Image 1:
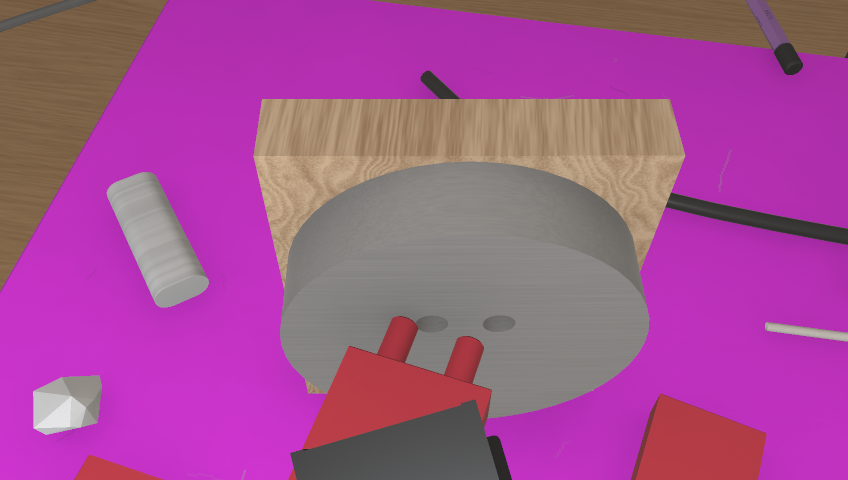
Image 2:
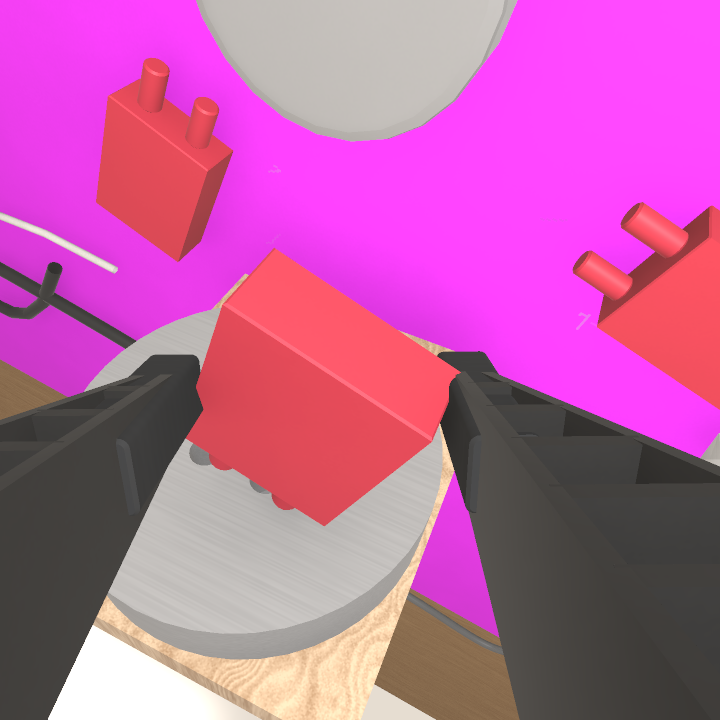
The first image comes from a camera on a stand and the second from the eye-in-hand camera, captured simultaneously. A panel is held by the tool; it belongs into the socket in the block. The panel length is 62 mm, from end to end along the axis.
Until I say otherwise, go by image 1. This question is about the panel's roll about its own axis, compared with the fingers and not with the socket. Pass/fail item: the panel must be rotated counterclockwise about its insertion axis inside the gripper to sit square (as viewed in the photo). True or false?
True
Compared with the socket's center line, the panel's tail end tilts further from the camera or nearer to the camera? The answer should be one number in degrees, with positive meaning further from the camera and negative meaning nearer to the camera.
-1
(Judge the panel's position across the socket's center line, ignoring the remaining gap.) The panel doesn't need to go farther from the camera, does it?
Yes, it does.
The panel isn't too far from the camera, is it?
No, it isn't.
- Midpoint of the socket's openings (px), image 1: (465, 324)
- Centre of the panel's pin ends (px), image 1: (438, 332)
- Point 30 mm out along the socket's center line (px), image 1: (470, 434)
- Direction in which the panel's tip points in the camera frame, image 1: [0.32, -0.75, 0.57]
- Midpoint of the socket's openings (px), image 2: (236, 464)
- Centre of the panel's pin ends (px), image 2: (255, 476)
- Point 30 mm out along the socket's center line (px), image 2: (223, 390)
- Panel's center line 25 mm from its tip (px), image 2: (283, 435)
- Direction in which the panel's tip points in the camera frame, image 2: [-0.38, 0.49, 0.79]
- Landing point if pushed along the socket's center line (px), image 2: (256, 484)
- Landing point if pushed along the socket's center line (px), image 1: (437, 318)
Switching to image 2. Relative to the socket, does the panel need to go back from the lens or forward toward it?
Back from the lens, 6.6 mm.
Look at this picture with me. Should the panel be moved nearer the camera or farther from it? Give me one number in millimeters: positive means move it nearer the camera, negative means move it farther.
-6.6 mm
